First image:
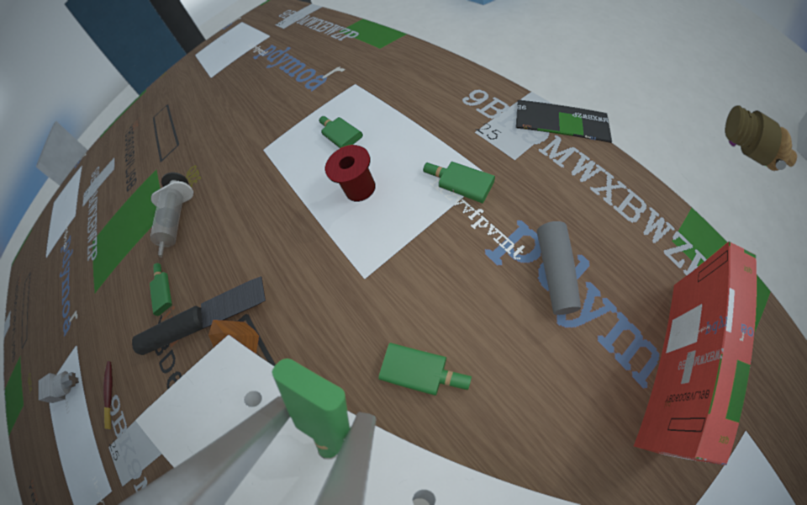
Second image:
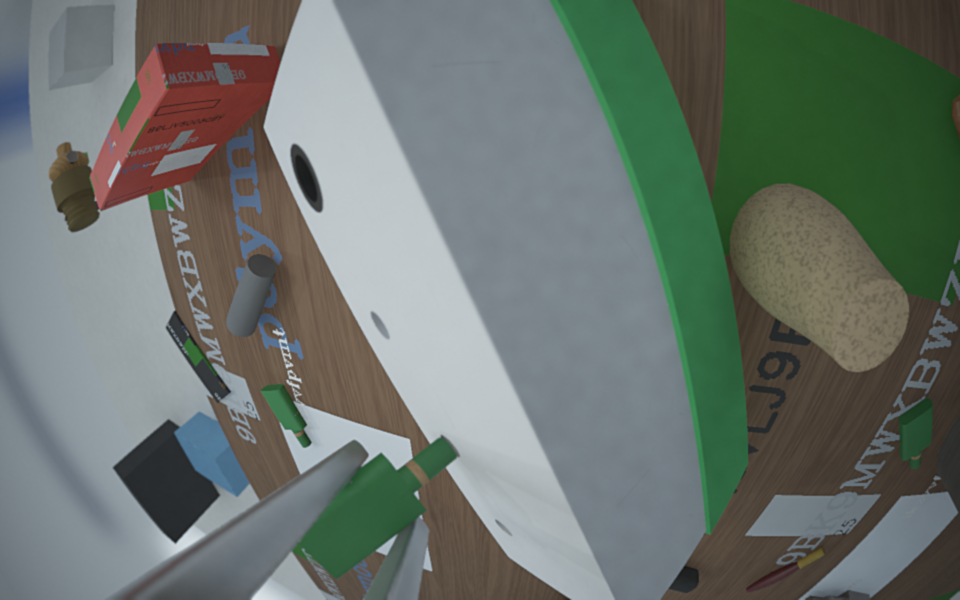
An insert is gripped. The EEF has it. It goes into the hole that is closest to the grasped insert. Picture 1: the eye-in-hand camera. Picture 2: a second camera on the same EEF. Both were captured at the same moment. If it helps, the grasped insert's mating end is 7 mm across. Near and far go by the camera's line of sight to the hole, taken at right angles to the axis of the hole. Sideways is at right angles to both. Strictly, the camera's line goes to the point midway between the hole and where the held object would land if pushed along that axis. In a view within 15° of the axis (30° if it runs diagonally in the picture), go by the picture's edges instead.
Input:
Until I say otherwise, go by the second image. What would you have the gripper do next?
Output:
It's lined up and straight, so guide it straight in.
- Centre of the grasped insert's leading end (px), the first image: [328, 449]
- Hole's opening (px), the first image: [328, 449]
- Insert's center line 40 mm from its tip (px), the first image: [308, 389]
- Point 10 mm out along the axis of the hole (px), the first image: [324, 438]
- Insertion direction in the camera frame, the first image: [-0.06, 0.81, 0.58]
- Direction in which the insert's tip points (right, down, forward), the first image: [-0.06, 0.81, 0.58]
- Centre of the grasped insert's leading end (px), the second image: [448, 447]
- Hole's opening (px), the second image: [449, 446]
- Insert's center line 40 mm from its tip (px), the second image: [319, 545]
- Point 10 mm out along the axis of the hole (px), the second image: [419, 471]
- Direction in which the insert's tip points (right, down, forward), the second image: [0.72, -0.49, 0.49]
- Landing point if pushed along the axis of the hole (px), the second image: [449, 446]
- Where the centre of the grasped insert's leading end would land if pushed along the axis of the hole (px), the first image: [328, 449]
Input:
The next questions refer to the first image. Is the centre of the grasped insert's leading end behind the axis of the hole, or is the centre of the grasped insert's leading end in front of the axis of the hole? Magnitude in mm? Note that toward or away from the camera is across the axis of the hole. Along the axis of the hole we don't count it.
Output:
In front, 0.1 mm
